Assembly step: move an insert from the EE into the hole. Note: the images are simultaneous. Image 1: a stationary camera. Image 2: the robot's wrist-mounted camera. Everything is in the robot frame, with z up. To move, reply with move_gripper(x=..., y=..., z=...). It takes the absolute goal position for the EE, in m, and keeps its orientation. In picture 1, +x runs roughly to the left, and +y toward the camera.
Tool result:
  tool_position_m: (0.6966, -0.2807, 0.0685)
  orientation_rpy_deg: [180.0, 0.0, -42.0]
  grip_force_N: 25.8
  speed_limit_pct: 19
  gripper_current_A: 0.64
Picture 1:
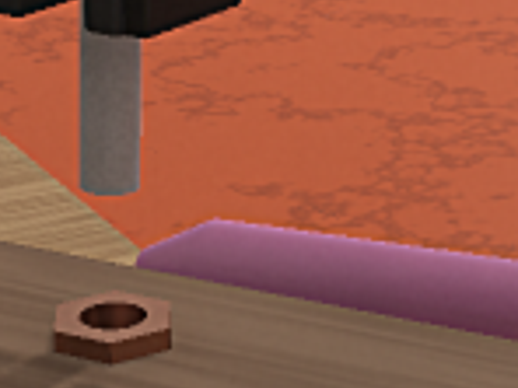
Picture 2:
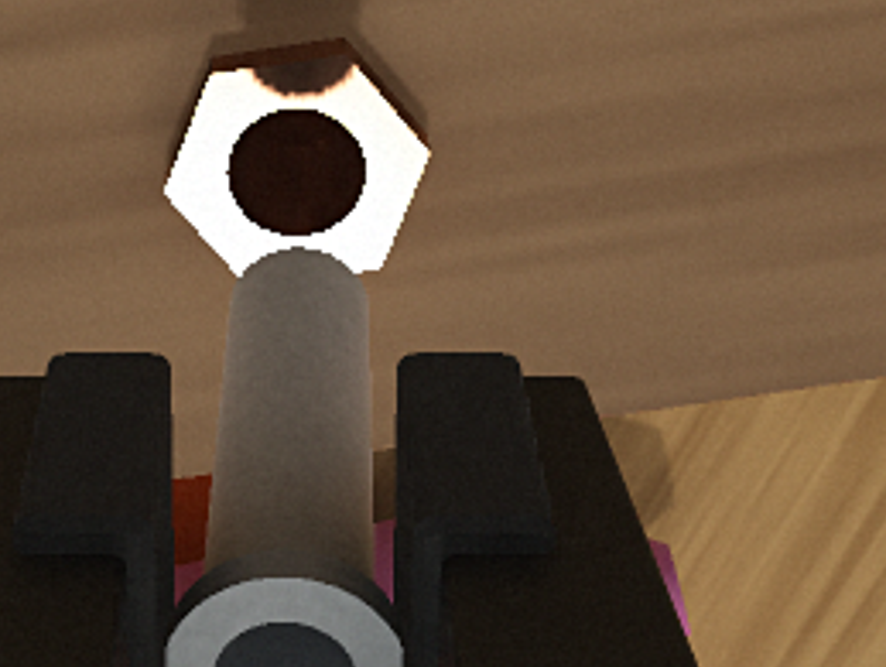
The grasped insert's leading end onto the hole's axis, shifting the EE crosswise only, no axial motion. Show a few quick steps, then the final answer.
Now at (0.6966, -0.2807, 0.0685)
Move by (0.0002, 0.0003, 0.0000)
x: 0.6966 + 0.0002 = 0.6968
y: -0.2807 + 0.0003 = -0.2804
z: 0.0685 + 0.0000 = 0.0685
=> move_gripper(x=0.6968, y=-0.2804, z=0.0685)
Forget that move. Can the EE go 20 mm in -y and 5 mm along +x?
move_gripper(x=0.7016, y=-0.3007, z=0.0685)
